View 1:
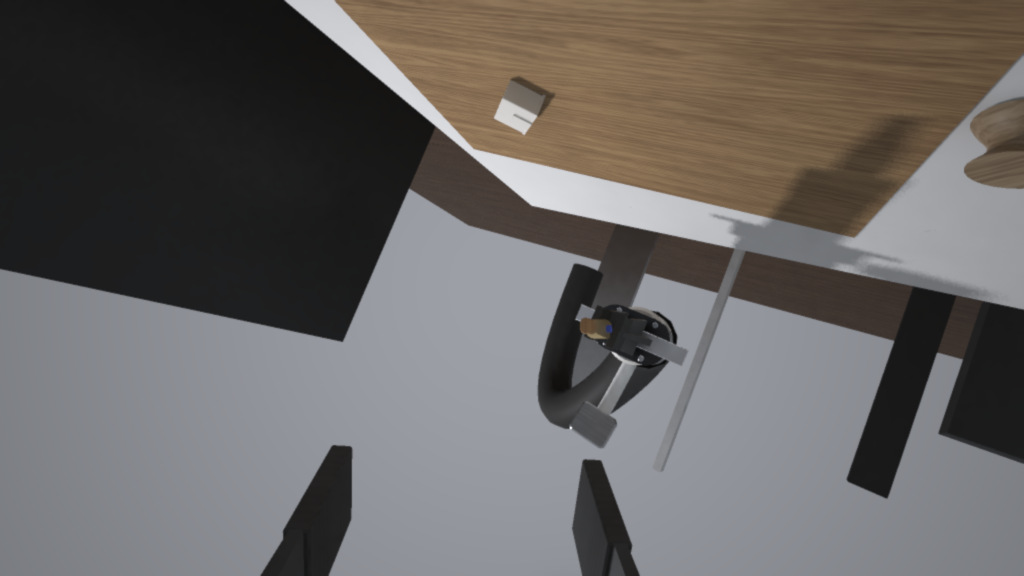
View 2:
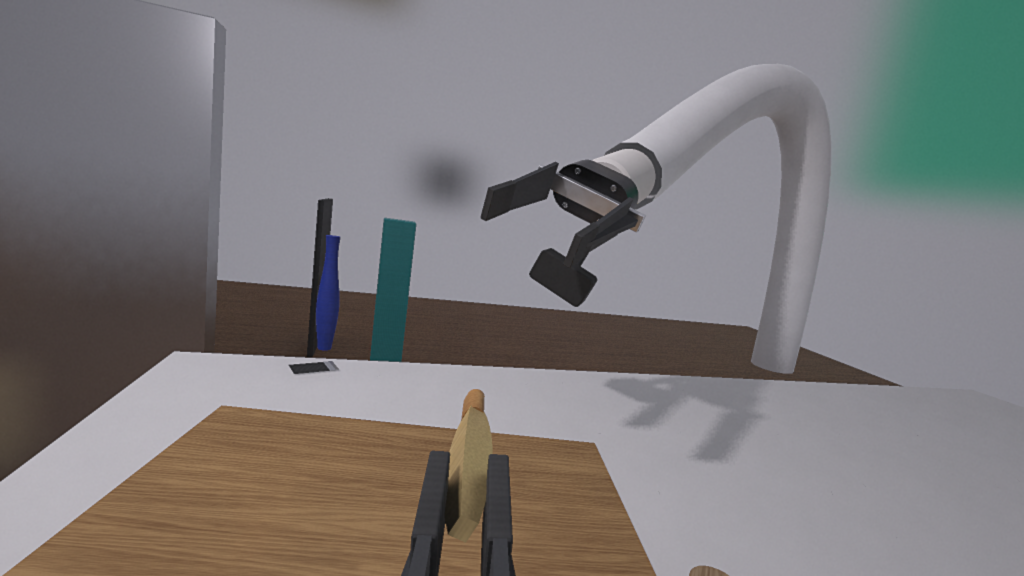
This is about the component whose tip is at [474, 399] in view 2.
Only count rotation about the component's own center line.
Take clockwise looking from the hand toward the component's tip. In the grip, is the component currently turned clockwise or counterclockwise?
Clockwise
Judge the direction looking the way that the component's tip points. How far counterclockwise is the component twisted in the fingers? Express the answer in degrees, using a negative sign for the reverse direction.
-25
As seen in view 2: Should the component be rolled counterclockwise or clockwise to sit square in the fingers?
Counterclockwise
